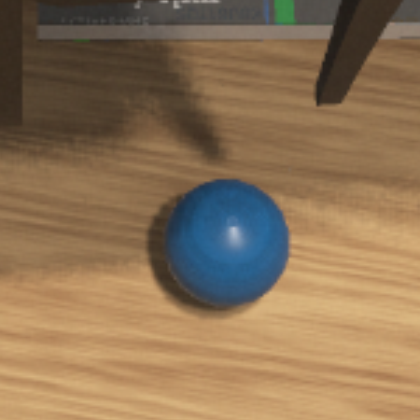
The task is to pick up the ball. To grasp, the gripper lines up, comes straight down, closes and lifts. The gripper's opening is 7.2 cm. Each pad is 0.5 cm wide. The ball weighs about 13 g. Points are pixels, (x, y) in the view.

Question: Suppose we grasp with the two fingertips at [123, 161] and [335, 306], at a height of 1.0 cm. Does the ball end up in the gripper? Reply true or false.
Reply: true
